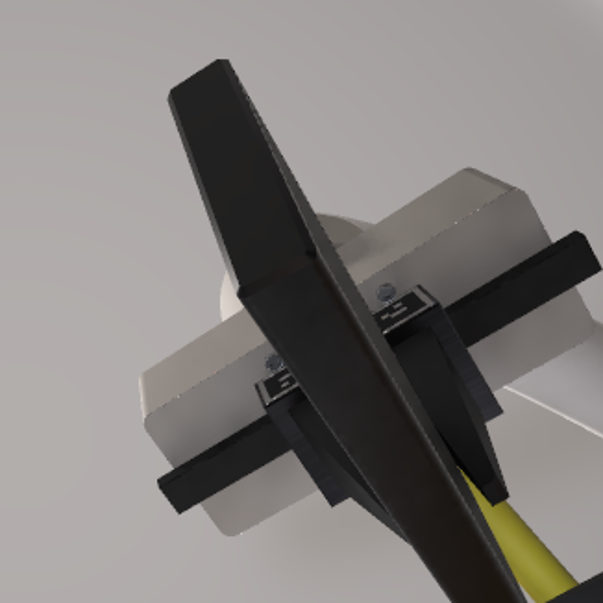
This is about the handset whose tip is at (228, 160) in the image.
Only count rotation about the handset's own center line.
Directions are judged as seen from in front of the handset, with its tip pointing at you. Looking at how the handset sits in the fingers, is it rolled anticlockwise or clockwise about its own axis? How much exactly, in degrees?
7° clockwise
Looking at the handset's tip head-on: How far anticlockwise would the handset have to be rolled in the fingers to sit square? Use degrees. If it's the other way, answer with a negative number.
7
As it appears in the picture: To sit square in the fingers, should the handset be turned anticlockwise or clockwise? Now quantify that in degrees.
7° anticlockwise
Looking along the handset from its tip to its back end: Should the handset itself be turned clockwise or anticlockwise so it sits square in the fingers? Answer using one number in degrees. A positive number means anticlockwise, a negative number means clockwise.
7
